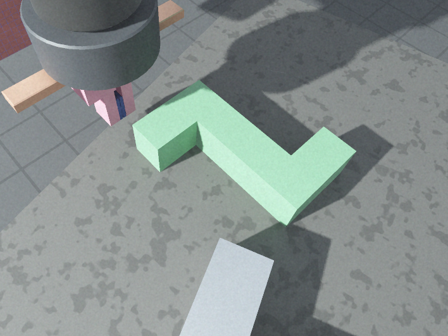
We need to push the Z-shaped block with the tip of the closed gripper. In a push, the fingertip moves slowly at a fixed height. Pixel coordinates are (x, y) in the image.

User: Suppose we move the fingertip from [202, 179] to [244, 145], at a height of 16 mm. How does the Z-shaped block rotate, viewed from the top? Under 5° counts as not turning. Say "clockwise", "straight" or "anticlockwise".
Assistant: straight
